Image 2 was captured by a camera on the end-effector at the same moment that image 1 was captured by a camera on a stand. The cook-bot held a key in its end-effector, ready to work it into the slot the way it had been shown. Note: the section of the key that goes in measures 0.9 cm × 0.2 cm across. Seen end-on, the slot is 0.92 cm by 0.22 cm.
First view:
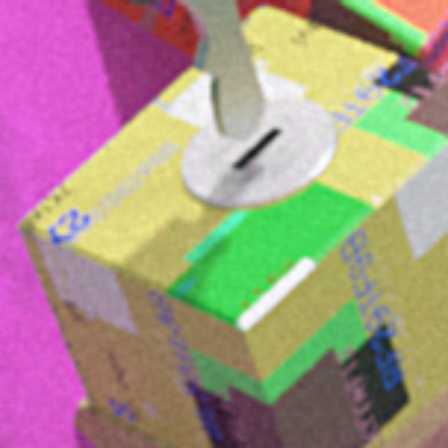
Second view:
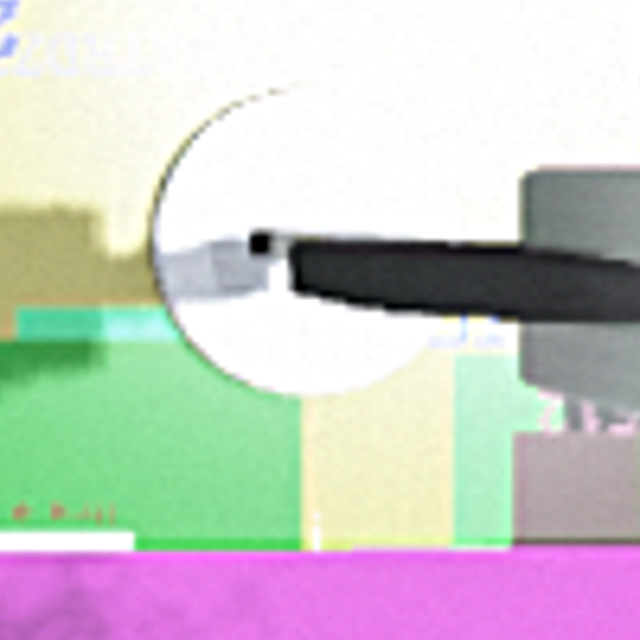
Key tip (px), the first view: [246, 134]
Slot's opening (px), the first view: [257, 148]
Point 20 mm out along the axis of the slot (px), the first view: [221, 42]
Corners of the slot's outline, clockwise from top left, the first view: [229, 166], [273, 126], [284, 131], [240, 171]
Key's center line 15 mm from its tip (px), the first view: [219, 54]
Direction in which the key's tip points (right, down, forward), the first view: [0.36, 0.63, 0.69]
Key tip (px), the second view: [314, 242]
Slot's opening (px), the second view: [311, 241]
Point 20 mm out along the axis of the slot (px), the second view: [407, 254]
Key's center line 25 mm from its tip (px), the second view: [441, 259]
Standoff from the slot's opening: 3.3 mm
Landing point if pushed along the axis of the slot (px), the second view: [300, 240]
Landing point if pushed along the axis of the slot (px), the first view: [252, 152]
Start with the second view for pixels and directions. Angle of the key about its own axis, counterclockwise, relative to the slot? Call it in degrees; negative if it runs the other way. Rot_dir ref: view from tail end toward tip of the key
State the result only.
0
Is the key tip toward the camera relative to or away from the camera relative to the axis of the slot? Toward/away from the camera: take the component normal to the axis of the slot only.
Toward
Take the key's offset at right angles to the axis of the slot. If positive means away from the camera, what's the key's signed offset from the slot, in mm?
-0.8 mm
